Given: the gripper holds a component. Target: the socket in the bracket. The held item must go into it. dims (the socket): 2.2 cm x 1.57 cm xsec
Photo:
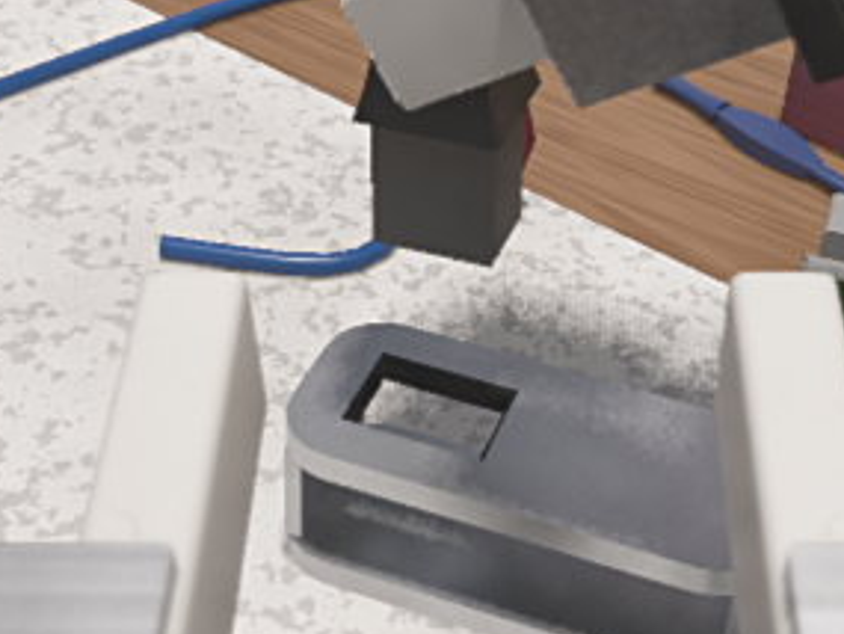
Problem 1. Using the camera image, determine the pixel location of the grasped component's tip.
(447, 233)

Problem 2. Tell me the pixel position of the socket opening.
(431, 404)

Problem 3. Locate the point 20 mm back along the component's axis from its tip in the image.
(448, 121)

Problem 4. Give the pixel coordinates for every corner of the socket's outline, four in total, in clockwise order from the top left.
(386, 357), (511, 392), (479, 455), (348, 416)

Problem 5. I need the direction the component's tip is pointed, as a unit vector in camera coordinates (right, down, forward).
[-0.03, 0.83, 0.55]

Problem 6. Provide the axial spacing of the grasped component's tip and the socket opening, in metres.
0.0293 m

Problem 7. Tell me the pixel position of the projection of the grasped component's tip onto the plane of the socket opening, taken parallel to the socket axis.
(437, 377)

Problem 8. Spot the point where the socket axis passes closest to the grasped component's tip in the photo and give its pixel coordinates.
(441, 258)

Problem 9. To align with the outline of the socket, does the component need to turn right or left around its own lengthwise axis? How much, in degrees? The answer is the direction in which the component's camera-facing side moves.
0°

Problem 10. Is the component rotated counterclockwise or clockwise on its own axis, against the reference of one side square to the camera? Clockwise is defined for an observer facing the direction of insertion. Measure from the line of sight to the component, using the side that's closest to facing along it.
clockwise

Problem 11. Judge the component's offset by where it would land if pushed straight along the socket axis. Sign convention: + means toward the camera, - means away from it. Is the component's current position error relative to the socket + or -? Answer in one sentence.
The error is -.

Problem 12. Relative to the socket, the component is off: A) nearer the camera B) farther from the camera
B
